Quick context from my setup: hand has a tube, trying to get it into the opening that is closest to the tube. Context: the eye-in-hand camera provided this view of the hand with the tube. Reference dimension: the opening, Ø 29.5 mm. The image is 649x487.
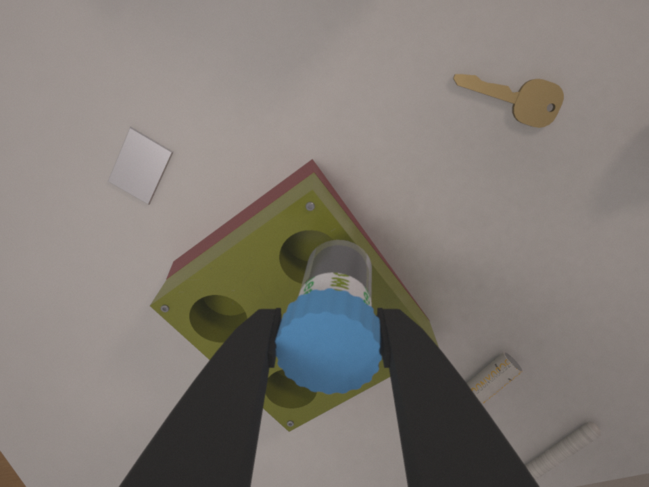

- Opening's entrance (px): x=310, y=258
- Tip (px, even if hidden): x=339, y=267
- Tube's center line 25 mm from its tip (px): x=334, y=301
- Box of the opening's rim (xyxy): [279, 230, 341, 285]
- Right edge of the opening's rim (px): x=341, y=258
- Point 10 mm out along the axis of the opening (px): x=309, y=268
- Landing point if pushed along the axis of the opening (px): x=338, y=248
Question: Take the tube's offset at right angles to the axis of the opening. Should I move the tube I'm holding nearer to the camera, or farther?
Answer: I should move it farther.
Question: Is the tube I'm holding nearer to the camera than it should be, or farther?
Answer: It's nearer than it should be.
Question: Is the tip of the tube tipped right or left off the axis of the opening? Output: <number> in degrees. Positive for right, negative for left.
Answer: +6
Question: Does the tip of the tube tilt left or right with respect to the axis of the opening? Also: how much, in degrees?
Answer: 6° right
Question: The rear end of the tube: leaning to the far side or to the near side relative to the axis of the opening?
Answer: Far side
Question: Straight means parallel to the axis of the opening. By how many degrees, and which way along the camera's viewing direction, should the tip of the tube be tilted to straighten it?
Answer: 2° away from the camera
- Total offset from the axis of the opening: 0.0144 m
